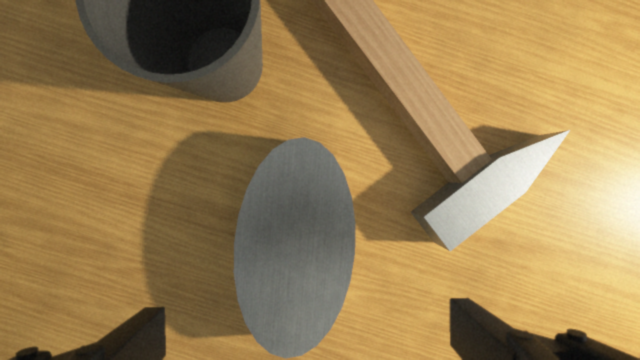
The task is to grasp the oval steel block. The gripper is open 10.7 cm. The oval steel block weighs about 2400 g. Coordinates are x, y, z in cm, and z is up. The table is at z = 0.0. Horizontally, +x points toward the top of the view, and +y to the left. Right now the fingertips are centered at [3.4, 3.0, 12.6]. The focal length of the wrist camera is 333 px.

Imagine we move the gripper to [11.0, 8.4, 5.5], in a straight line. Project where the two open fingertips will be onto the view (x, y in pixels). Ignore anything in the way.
[121, 143] and [308, 141]

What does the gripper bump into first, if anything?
Nothing
